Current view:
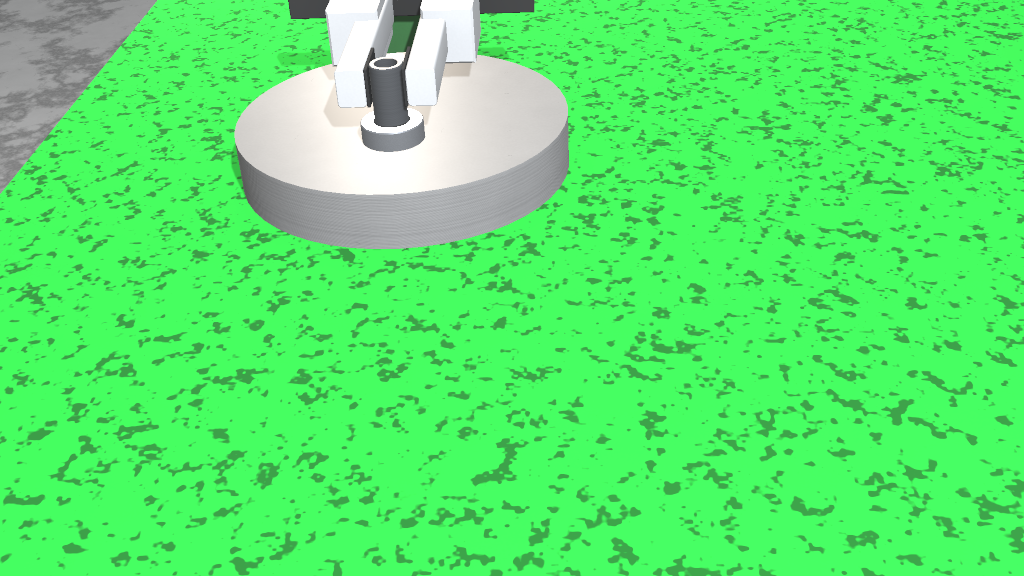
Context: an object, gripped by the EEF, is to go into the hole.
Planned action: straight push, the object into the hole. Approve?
Yes. It's lined up and straight, so push it straight in.
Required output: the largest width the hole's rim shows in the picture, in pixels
37 px
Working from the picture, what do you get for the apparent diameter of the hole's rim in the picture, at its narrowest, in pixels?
15 px
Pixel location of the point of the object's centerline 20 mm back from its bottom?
[386, 70]
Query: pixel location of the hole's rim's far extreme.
[391, 112]
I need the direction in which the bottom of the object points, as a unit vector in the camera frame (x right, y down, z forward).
[0.05, 0.84, 0.54]
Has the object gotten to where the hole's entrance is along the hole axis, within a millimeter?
Yes
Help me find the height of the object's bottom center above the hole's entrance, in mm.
0.2 mm
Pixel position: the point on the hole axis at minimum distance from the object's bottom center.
[391, 119]
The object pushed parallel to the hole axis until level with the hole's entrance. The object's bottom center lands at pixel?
[391, 119]
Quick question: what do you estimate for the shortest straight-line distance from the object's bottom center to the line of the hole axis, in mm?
0.2 mm
